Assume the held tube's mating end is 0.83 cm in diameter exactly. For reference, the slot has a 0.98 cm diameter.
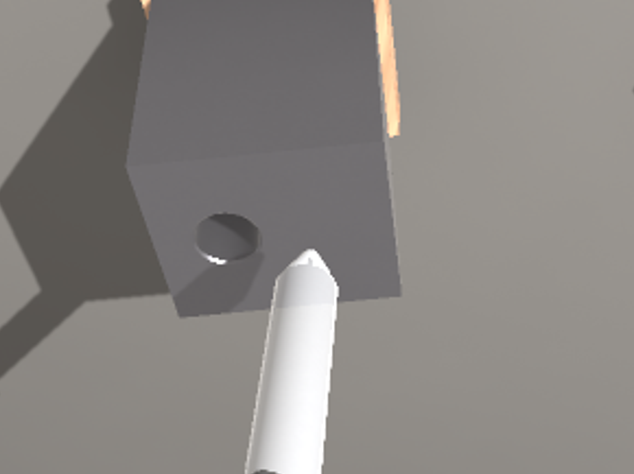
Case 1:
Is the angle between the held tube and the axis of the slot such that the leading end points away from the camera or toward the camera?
away
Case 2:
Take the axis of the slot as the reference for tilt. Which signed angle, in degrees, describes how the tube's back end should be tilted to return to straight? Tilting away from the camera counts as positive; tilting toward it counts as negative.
+8°
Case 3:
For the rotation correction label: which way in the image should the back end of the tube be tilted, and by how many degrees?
Right, 5°
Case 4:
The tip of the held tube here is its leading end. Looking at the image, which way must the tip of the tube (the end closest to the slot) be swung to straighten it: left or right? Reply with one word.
left
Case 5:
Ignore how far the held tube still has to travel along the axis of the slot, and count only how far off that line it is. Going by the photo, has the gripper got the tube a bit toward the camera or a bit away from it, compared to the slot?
A bit toward the camera, 9.1 mm.
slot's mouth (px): (227, 239)
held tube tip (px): (310, 255)
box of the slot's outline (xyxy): [194, 215, 260, 262]
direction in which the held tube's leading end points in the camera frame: [0.01, -0.67, 0.74]
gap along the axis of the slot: 11.9 mm
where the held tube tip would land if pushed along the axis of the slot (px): (309, 197)
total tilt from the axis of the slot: 10°
